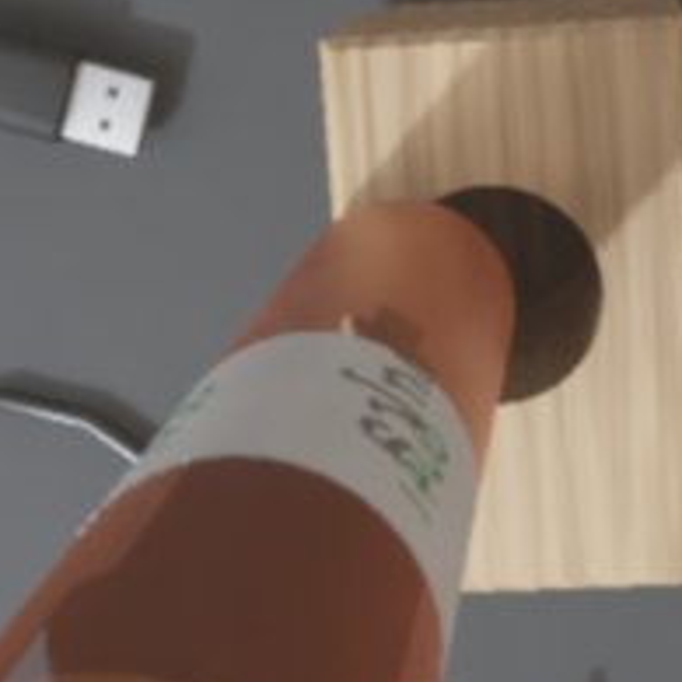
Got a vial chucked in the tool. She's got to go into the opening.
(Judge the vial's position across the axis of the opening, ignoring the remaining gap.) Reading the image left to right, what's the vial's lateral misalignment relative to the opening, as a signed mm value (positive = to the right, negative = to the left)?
-10.5 mm

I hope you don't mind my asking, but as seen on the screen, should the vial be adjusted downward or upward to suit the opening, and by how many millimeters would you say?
Upward, 0.7 mm

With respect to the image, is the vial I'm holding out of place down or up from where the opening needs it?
down

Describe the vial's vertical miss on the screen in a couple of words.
Too far down
